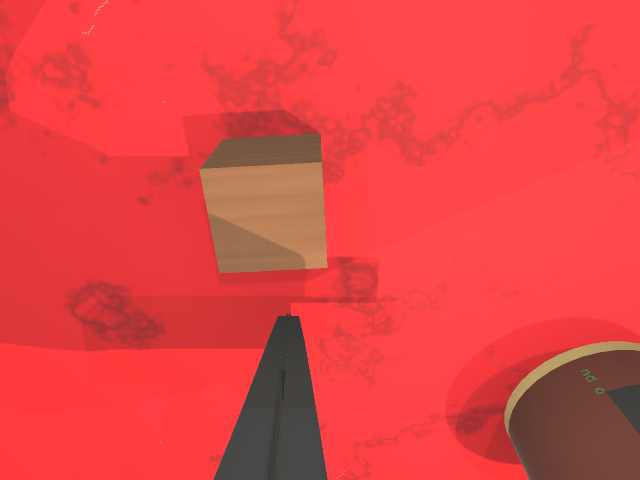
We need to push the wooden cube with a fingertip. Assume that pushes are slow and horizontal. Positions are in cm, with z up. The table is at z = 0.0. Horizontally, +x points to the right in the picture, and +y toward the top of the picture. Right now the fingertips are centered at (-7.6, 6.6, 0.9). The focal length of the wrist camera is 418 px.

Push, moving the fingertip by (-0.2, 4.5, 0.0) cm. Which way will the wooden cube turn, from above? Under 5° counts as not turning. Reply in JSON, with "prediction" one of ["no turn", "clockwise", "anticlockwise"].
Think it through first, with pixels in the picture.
The push goes from (289, 329) to (277, 218).
In the picture, it goes mostly up.
The center of mass is at (272, 199). Projected to the push's height, it's at (274, 192).
The push's line passes through the center of mass.
Pushing up, through the center of mass, slides it with almost no turn.
Answer: {"prediction": "no turn"}
